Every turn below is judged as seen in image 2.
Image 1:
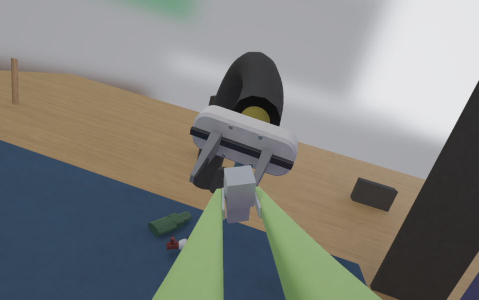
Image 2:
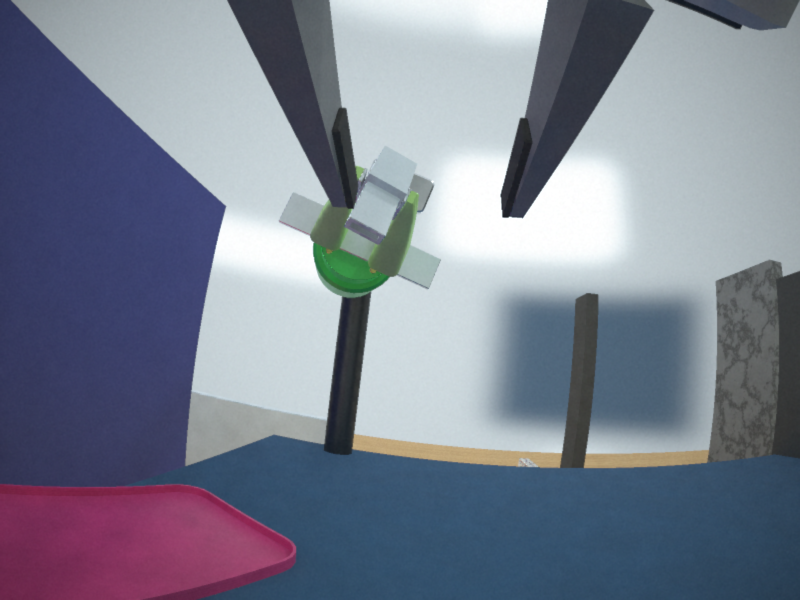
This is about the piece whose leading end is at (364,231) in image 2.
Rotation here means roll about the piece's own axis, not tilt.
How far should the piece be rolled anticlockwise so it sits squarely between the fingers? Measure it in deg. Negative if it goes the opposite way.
6.2

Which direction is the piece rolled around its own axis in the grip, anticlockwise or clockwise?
Clockwise
